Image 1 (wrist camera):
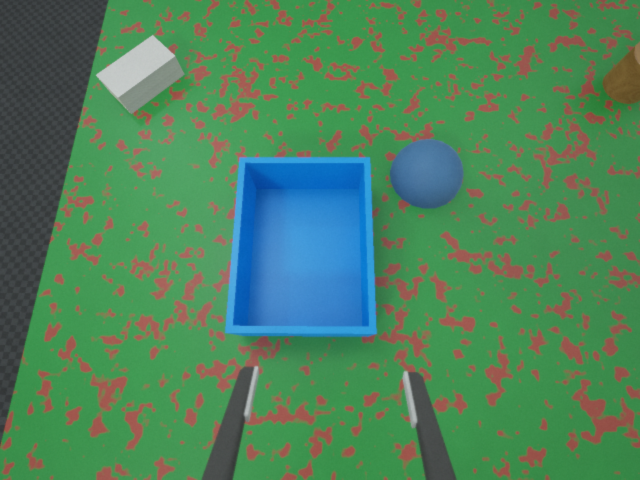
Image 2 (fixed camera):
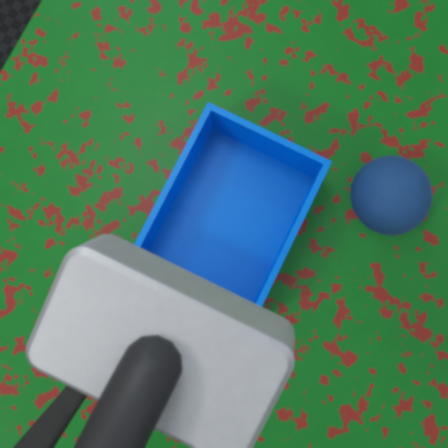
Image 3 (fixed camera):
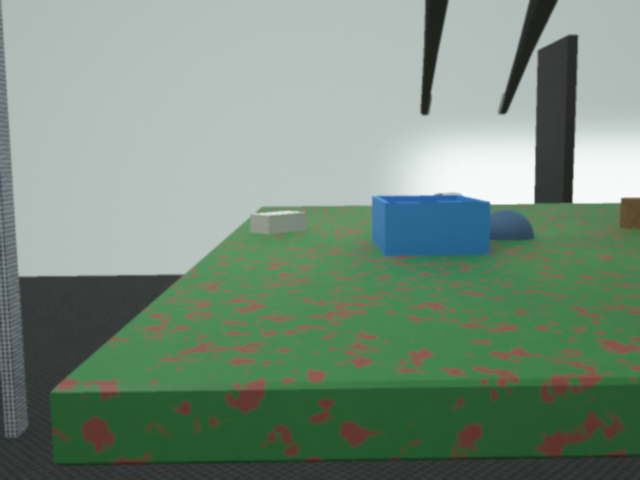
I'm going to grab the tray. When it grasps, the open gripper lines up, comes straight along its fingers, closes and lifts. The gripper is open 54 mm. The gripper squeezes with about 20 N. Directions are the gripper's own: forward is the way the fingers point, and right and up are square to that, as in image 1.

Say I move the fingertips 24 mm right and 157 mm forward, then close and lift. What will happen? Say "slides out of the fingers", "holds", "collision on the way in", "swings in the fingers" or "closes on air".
holds

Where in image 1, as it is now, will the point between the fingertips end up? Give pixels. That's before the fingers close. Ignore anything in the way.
(365, 192)

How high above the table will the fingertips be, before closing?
13 mm
